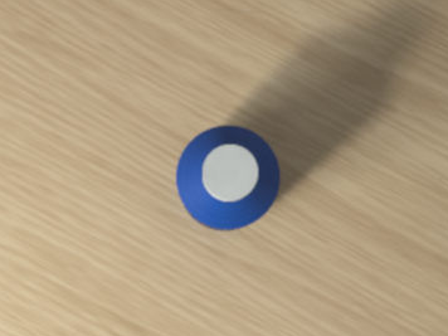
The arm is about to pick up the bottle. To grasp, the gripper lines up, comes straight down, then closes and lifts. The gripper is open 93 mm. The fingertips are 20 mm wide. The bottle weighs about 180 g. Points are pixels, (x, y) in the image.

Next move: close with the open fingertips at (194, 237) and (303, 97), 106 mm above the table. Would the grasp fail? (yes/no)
no
